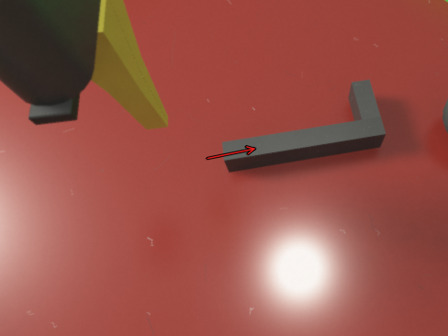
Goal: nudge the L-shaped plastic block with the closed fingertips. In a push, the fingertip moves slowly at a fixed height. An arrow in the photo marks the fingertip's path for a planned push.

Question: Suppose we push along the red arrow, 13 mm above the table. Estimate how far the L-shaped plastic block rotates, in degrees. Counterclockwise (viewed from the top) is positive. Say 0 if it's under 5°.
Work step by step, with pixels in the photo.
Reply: The push goes from (207, 158) to (254, 148).
In the photo, it goes mostly right.
The center of mass is at (317, 136).
The push's line passes through the center of mass.
Pushing right, through the center of mass, slides it with almost no turn.
Answer: 0
